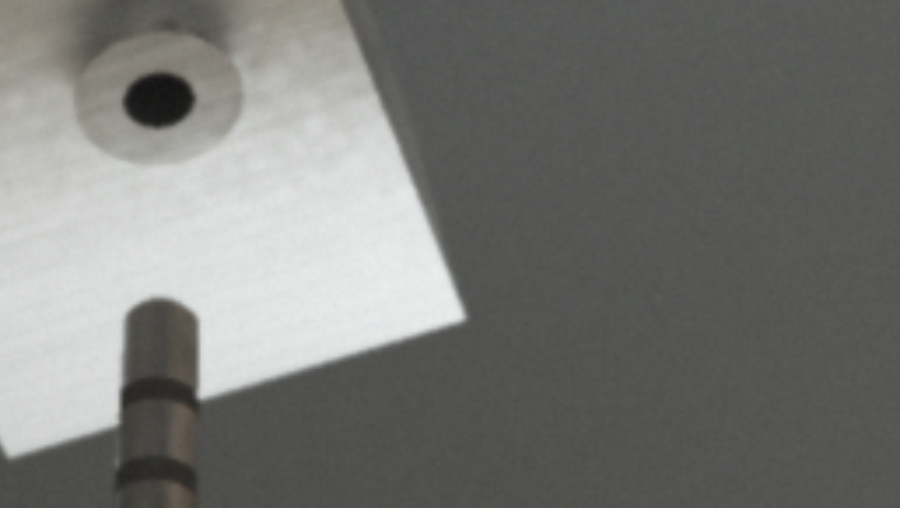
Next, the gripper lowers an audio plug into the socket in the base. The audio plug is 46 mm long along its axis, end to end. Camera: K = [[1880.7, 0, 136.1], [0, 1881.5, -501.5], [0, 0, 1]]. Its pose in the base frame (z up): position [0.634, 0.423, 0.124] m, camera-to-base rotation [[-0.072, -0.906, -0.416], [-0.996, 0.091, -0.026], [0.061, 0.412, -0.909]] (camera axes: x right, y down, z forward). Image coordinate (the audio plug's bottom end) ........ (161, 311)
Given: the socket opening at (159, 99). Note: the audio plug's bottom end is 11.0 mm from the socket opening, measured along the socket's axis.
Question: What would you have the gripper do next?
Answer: Swing the audio plug's back end 7 deg right and 10 deg to the near side, pivoting on its tip. Move the audio plug 0.9 mm right and 2.5 mm to the near side. Then guide it straight in.
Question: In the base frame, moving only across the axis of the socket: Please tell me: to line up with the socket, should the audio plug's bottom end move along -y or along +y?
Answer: -y
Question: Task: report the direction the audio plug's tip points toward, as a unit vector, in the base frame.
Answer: [0.17, -0.11, -0.98]
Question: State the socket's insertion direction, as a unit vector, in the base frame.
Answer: [0.00, 0.00, -1.00]
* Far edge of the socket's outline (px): (161, 127)
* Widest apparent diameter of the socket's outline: 73 px
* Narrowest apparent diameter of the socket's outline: 56 px
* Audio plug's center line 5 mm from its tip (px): (158, 416)
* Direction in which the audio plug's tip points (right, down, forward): [0.04, -0.57, 0.82]
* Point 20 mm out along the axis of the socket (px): (194, 441)
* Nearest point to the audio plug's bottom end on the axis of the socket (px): (176, 269)
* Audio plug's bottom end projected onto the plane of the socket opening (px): (146, 139)
